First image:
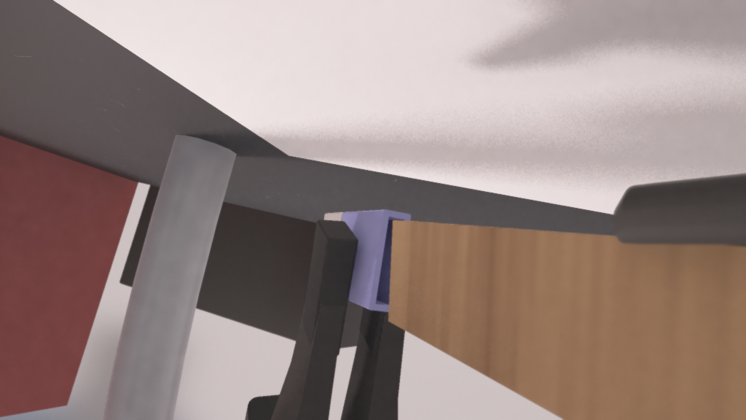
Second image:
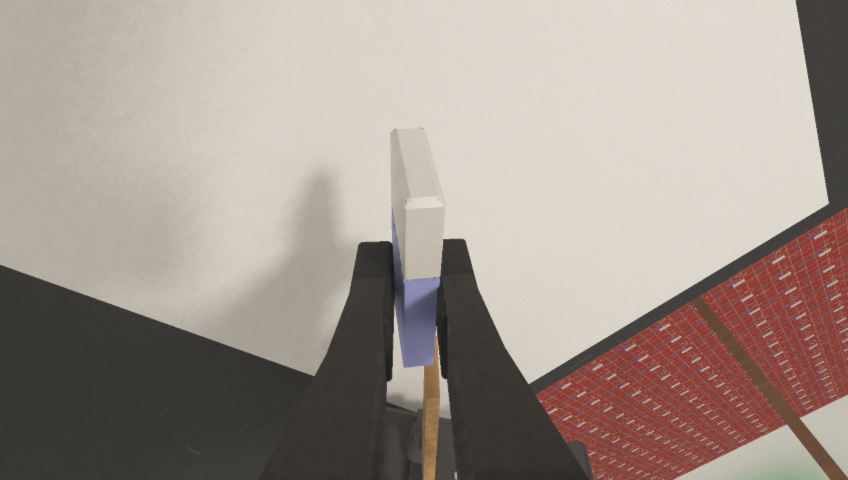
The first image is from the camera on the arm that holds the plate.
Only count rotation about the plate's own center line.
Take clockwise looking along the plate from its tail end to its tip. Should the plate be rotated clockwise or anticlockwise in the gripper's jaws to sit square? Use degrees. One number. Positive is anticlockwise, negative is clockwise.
9

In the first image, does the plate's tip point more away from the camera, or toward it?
away

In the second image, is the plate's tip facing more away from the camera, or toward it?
toward
